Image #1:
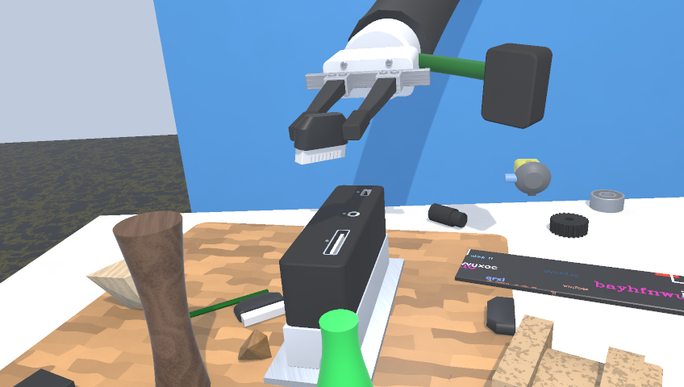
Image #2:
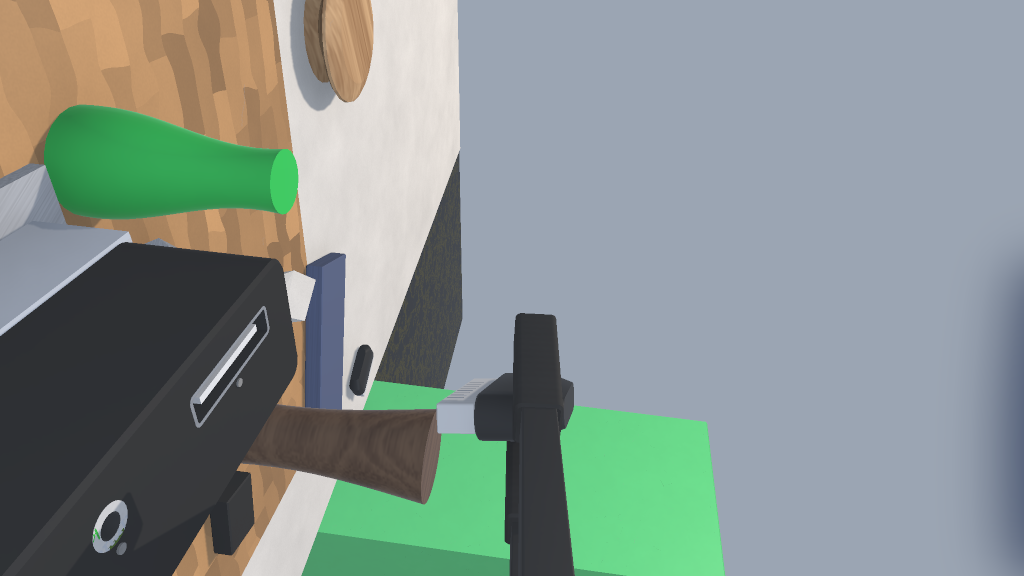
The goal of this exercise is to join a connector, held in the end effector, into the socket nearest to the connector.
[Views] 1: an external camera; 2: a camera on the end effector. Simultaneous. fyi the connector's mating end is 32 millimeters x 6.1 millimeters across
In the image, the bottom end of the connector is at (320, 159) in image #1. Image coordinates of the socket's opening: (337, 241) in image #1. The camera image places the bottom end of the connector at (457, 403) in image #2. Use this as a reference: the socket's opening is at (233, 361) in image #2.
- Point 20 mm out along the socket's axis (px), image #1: (334, 209)
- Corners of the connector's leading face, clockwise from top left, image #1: (294, 161), (337, 154), (345, 157), (301, 165)
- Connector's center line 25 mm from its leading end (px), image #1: (324, 114)
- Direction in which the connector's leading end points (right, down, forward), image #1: [-0.10, 0.93, 0.35]
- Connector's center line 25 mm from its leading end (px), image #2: (569, 403)
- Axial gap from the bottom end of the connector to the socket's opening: 50.1 mm
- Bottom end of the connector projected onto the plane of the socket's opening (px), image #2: (241, 375)
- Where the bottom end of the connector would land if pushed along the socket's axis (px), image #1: (327, 242)
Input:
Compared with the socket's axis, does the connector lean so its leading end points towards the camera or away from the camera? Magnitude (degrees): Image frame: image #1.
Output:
Away, 2 degrees
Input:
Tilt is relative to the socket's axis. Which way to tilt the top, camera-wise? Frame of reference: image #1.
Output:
Away from the camera.
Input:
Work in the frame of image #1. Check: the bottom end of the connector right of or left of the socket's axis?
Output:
Left
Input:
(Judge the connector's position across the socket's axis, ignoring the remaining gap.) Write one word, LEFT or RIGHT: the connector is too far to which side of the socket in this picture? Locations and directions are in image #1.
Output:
LEFT
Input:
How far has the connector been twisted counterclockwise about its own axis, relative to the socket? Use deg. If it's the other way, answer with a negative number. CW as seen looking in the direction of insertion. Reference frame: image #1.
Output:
-32
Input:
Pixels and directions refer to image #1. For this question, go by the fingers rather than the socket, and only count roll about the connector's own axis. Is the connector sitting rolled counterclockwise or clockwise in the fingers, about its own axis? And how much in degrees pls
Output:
Clockwise, 31 degrees
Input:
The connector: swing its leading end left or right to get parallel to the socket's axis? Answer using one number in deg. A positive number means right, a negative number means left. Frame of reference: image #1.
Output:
+10
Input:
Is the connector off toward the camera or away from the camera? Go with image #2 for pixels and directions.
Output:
away from the camera
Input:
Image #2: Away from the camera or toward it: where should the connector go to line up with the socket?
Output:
Toward it
